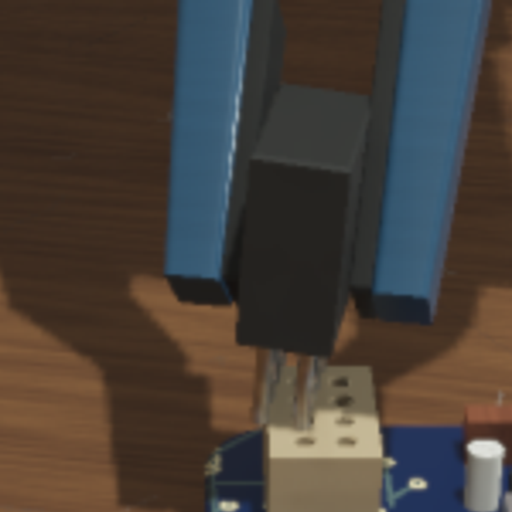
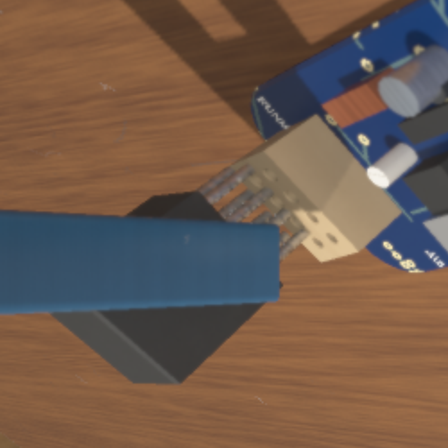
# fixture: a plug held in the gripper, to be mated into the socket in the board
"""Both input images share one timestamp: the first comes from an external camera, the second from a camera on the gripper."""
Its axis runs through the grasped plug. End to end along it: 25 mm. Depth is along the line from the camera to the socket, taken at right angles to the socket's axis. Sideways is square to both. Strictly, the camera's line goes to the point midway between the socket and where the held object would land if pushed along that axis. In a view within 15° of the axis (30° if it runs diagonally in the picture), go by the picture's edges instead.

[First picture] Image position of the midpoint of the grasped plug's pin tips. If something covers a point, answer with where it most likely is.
(288, 394)
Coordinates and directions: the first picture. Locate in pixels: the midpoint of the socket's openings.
(321, 410)
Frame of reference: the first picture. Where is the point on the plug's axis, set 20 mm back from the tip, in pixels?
(309, 177)
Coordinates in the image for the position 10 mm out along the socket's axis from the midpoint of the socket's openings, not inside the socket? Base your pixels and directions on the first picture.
(325, 303)
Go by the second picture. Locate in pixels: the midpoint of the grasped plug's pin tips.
(268, 203)
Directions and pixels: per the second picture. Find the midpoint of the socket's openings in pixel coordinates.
(294, 210)
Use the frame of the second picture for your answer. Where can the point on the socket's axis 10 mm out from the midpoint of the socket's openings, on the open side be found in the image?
(232, 259)
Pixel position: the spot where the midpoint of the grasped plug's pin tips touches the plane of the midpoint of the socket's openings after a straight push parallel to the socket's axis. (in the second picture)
(270, 201)
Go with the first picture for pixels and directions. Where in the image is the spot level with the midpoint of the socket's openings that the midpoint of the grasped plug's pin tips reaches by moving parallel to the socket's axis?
(288, 398)
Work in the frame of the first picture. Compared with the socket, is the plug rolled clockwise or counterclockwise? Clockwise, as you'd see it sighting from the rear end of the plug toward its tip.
clockwise
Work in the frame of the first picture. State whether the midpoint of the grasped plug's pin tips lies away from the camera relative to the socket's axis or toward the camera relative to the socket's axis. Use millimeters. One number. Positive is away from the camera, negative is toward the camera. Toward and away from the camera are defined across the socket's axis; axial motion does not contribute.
2
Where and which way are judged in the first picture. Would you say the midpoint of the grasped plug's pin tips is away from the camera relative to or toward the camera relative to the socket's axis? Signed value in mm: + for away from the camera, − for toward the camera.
2
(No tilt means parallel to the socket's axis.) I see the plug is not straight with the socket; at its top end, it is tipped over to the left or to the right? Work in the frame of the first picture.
It is tipped to the right.
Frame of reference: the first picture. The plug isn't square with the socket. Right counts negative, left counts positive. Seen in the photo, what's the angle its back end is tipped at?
-3.4°
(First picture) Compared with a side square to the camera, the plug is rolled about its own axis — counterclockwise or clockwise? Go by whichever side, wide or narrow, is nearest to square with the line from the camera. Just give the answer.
clockwise
